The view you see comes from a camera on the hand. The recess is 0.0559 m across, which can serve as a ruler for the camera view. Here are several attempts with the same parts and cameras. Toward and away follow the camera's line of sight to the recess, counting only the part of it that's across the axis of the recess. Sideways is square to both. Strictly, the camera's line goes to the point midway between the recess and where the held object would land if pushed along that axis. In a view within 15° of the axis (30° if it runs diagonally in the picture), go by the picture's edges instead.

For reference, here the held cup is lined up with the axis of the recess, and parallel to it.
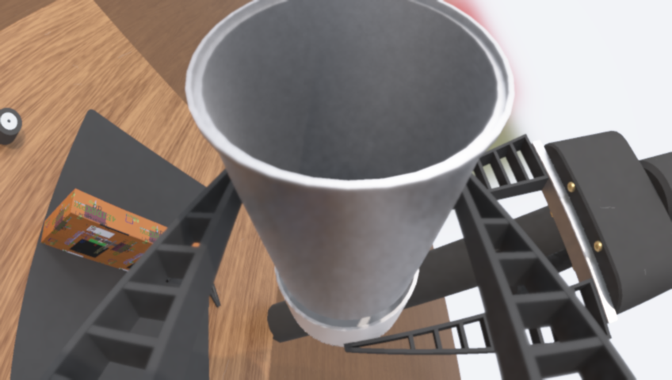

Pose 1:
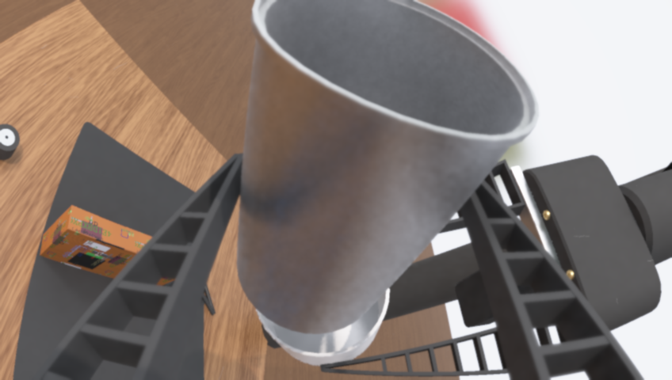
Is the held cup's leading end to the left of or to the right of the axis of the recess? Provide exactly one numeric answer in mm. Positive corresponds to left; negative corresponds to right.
3
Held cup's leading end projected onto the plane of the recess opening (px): [314, 286]
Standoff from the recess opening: 25 mm

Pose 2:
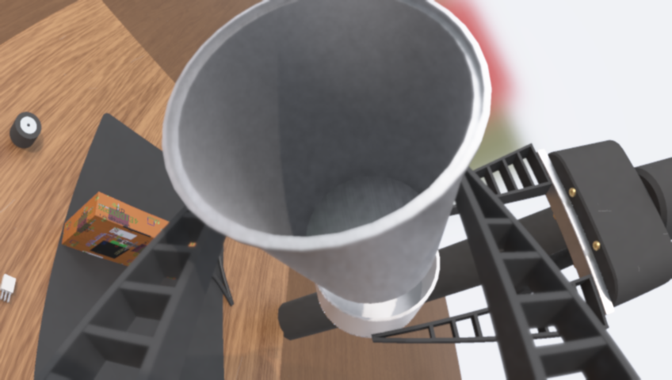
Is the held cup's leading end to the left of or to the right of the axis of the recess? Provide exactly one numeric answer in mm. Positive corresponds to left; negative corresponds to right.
4
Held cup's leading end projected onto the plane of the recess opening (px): [366, 259]
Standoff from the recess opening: 24 mm

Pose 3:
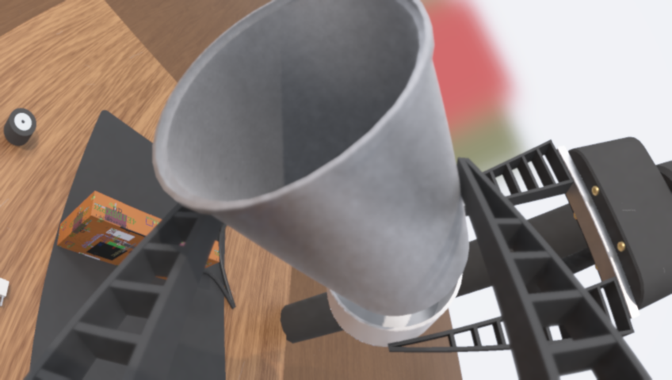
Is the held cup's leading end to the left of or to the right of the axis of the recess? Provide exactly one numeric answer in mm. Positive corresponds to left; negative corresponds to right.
0
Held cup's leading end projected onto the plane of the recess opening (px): [393, 261]
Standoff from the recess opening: 15 mm
